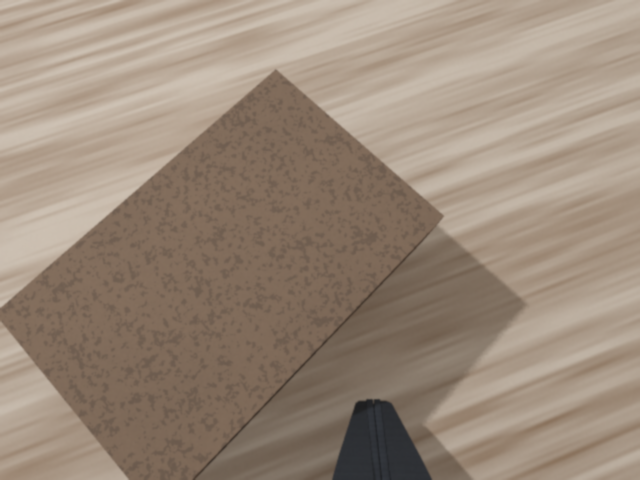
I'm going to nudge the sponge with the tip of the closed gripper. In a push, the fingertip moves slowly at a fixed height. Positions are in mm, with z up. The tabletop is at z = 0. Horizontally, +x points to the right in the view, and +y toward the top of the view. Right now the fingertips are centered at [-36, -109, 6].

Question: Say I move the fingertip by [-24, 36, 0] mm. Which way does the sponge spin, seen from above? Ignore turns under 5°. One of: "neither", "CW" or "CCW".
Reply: CCW
